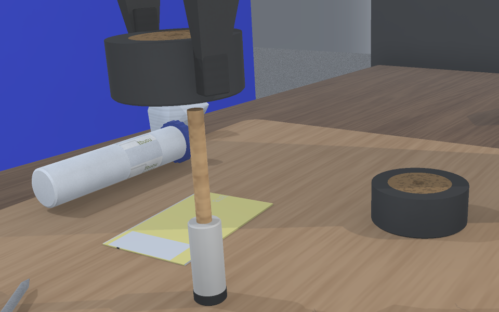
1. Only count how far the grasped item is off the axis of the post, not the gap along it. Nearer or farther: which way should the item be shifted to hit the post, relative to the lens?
Farther
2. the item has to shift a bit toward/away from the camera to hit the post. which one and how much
away, 6.4 mm
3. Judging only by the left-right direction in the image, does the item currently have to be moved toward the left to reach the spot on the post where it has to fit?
No
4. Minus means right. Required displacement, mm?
-5.6 mm
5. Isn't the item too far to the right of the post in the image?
No
